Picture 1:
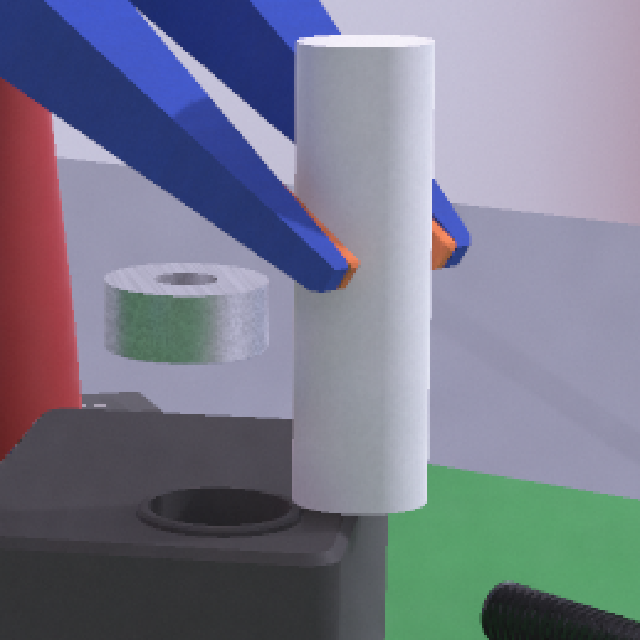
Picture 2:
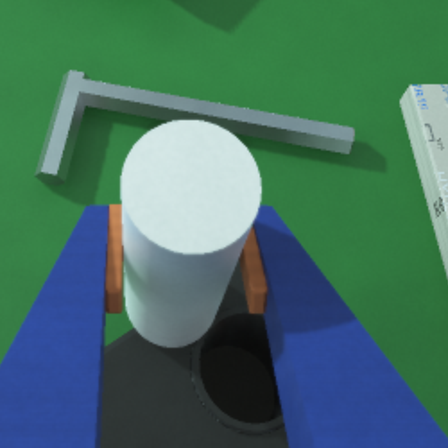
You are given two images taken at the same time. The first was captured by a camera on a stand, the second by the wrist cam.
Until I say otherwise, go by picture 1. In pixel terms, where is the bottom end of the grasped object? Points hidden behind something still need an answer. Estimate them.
[359, 499]
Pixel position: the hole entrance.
[219, 506]
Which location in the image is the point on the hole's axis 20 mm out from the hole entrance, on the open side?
[221, 346]
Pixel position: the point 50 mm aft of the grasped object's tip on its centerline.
[364, 91]
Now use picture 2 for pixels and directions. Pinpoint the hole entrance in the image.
[250, 366]
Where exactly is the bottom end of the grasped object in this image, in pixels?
[171, 297]
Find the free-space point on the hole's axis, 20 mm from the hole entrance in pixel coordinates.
[269, 339]
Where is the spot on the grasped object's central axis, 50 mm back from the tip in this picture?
[188, 201]
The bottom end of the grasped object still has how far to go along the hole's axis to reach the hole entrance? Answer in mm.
0.4 mm
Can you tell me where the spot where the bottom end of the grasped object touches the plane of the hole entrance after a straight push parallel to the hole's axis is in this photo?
[171, 298]
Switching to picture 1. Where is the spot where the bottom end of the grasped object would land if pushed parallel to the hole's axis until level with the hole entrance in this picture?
[359, 502]
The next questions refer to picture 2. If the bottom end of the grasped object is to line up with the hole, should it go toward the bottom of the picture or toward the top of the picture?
Down
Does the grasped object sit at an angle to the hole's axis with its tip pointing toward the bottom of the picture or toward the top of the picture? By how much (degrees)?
Up, 2°
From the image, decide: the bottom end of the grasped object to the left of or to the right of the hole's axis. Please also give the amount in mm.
Left, 13.3 mm
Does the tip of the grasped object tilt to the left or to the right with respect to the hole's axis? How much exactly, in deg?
Right, 1°
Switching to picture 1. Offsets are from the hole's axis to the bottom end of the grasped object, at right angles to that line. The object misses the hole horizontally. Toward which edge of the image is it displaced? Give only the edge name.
right
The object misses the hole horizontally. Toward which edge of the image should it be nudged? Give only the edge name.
left
